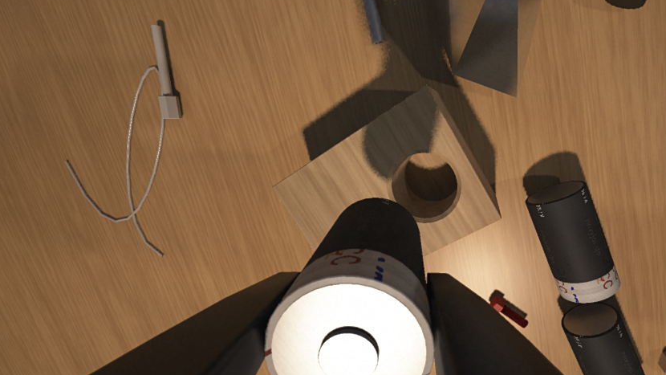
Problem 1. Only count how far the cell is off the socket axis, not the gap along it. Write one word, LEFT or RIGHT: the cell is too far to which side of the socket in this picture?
LEFT

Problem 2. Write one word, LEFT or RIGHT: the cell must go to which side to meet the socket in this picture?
RIGHT

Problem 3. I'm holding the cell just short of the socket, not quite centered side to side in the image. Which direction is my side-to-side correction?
Rightward.

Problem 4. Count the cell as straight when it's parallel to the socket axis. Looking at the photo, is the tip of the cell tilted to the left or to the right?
To the left.

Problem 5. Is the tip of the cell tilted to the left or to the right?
The tip is tilted to the left.

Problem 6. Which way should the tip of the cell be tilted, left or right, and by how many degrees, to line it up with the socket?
Right, 11.8 degrees

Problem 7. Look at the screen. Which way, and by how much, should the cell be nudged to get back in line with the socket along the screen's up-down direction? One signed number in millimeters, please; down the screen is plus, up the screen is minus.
-10.8 mm

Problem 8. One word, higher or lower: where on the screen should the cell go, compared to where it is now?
higher
